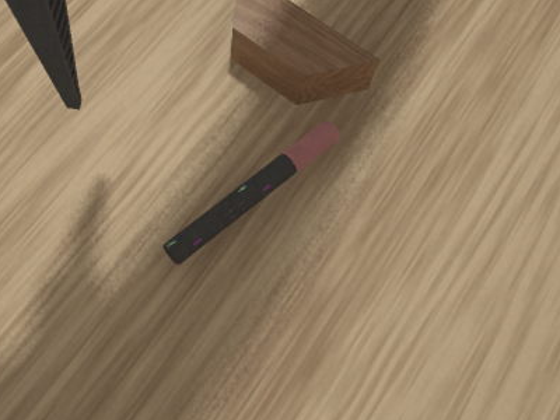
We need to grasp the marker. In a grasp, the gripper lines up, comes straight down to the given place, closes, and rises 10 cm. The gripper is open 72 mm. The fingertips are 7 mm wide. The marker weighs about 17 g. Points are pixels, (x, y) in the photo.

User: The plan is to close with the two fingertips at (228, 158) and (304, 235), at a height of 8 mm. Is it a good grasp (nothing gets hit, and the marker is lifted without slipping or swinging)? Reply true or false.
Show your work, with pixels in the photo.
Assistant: Way in: clear.
The fingers overlap it by 8 mm from their tips.
Width at the pads: 15 mm
Once gripped, the pads press on it head-on.
Weight: about 17 g
Center of mass: (255, 189), 2 mm horizontally from the middle of where it's gripped
The pads can hold that.
Answer: true
